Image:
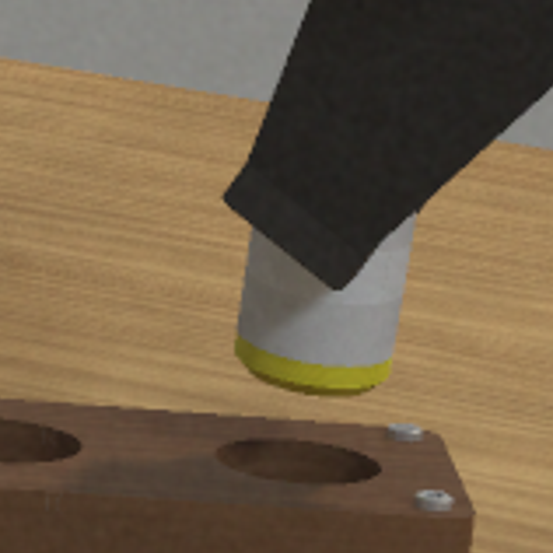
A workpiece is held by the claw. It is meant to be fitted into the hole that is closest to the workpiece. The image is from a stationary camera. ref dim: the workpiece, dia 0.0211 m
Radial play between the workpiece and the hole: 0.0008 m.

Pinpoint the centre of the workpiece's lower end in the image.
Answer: [309, 374]
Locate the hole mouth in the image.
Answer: [298, 461]
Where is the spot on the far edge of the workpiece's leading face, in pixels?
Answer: [311, 355]
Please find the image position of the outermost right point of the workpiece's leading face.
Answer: [372, 385]
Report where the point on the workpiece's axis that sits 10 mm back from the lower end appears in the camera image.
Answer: [320, 303]
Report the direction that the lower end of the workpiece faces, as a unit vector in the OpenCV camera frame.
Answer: [-0.17, 0.89, 0.43]
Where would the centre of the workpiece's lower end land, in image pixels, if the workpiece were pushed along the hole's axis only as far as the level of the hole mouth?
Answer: [301, 463]
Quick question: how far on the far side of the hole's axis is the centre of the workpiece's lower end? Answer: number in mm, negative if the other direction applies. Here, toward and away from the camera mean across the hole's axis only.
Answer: -1.1
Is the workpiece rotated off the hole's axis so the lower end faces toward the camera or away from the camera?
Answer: away
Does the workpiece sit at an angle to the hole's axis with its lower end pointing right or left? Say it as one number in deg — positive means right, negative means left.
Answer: -4
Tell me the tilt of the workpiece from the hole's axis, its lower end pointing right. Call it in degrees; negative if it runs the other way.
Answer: -4
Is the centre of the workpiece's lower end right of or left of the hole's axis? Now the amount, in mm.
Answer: right, 0.4 mm
